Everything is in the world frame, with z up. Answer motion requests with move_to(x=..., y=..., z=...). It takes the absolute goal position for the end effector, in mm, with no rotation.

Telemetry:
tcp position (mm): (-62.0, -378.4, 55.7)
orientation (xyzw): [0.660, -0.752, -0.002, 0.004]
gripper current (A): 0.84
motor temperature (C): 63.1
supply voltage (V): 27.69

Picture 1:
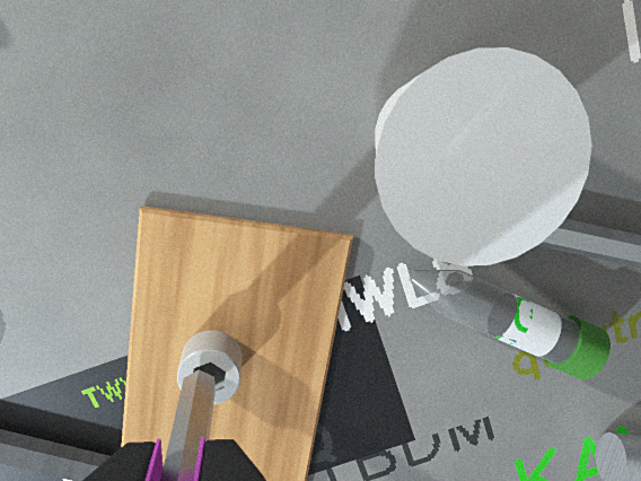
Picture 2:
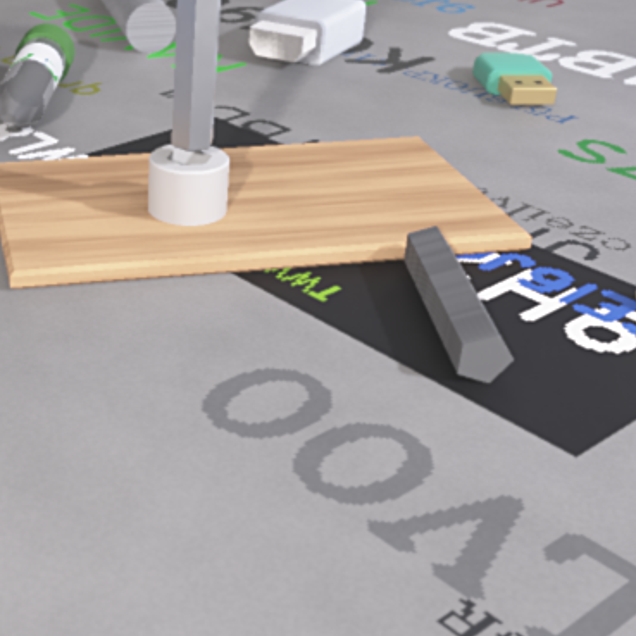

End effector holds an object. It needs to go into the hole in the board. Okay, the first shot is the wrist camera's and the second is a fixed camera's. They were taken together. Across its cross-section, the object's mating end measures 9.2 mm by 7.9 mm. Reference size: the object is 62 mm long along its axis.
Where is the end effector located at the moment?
(-62.0, -378.4, 55.7)
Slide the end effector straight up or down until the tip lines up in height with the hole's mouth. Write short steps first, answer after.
Now at (-62.0, -378.4, 55.7)
Move by (0.0, 0.0, -3.5)
x: -62.0 + 0.0 = -62.0
y: -378.4 + 0.0 = -378.4
z: 55.7 - 3.5 = 52.2
Answer: move_to(x=-62.0, y=-378.4, z=52.2)
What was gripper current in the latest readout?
0.84 A
